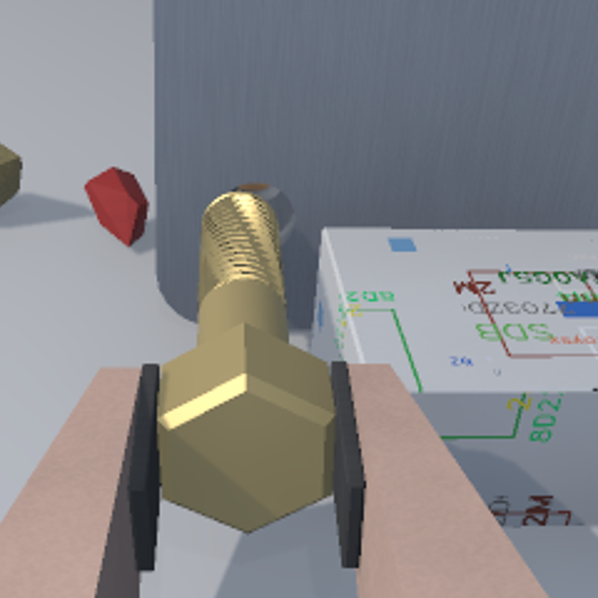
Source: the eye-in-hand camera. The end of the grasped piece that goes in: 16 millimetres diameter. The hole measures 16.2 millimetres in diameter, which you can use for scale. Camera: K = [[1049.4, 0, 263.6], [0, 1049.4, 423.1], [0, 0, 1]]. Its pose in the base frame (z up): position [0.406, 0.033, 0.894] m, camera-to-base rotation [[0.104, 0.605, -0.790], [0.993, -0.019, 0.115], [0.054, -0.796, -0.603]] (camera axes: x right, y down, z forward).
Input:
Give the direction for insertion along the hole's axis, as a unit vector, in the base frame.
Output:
[-1.00, 0.08, 0.00]

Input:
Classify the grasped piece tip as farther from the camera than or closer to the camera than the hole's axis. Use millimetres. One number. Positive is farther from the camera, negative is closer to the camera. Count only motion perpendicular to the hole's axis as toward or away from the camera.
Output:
0.3

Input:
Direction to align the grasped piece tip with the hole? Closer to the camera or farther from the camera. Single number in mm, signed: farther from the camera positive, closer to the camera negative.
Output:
-0.3

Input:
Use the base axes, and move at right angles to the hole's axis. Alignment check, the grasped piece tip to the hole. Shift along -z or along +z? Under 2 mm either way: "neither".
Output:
neither

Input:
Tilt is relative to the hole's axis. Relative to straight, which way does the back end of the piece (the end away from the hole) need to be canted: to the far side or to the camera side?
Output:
Far side

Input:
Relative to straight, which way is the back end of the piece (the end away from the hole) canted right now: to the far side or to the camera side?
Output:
Camera side

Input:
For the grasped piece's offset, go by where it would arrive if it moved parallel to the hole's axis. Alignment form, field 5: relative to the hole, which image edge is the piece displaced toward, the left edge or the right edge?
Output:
Left edge

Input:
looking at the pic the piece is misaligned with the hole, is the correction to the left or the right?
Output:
to the right

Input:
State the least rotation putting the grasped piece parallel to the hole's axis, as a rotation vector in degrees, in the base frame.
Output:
[0, 2, 0]

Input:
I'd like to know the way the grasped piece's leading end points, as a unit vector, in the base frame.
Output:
[-1.00, 0.07, -0.04]
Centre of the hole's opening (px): (255,219)
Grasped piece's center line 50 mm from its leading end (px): (243,353)
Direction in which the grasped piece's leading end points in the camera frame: [-0.03, -0.58, 0.82]
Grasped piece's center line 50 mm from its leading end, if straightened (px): (240,362)
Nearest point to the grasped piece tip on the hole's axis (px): (255,223)
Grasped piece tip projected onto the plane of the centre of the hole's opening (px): (239,221)
